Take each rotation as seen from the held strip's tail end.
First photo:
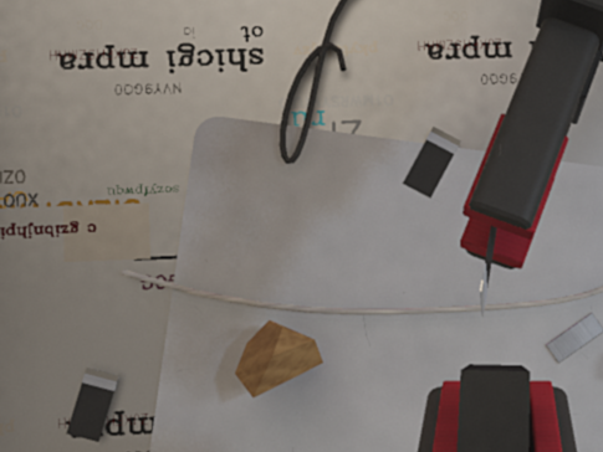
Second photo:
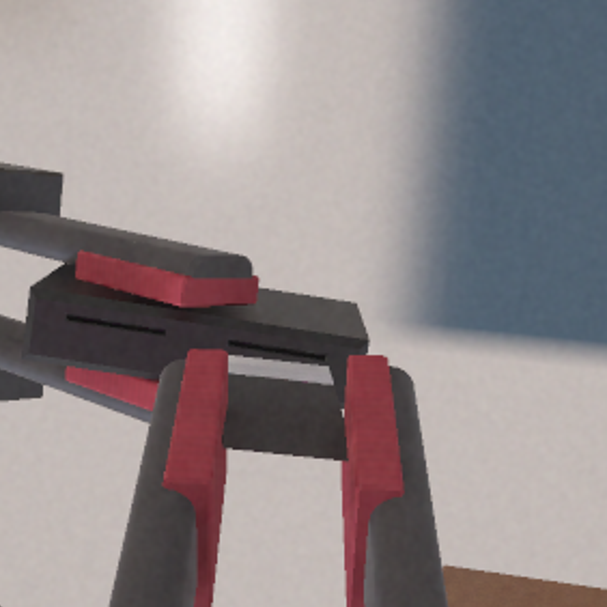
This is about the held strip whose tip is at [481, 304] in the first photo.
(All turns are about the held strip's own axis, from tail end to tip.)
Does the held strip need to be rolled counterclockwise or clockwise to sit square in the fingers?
Counterclockwise
